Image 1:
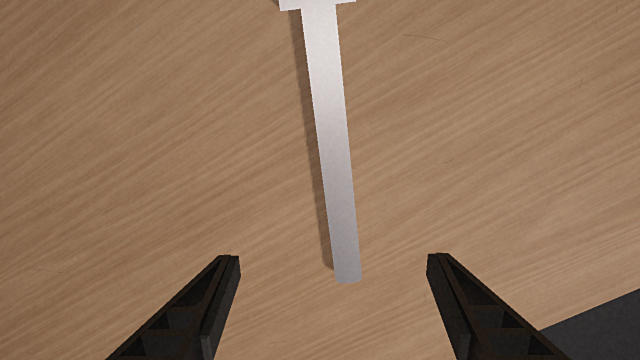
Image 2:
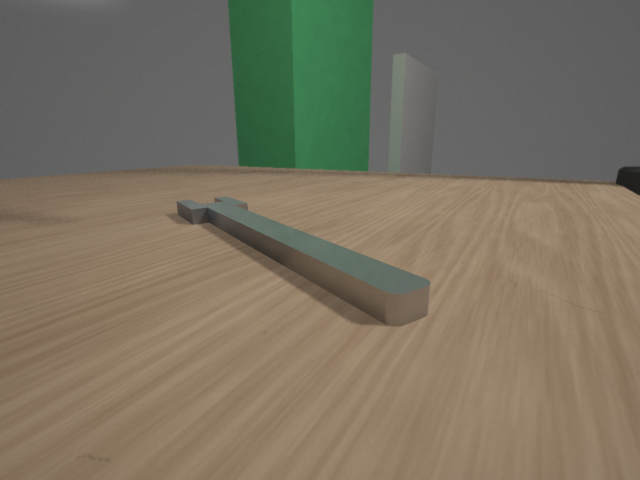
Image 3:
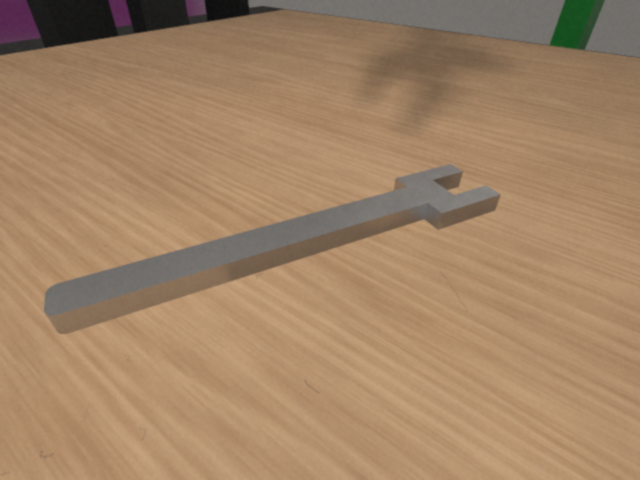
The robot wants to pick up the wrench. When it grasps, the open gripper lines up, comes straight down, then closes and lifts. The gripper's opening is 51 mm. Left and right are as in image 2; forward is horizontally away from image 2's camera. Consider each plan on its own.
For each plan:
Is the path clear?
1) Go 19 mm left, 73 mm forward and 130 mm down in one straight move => Yes.
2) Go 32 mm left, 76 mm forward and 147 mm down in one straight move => No.
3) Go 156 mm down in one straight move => No.
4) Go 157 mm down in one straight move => No.
